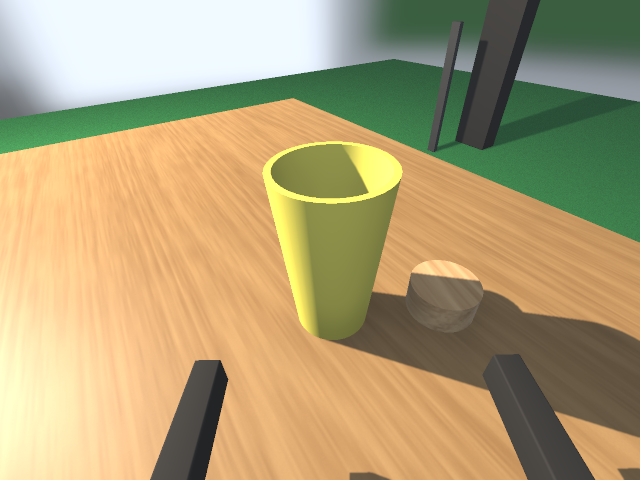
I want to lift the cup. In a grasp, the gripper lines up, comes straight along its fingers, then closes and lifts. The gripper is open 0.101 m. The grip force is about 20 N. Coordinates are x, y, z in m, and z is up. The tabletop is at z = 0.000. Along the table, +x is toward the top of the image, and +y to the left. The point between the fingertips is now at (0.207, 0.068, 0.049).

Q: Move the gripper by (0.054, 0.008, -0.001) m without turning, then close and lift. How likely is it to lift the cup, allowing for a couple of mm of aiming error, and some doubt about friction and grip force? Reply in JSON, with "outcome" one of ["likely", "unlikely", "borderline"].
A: {"outcome": "borderline"}
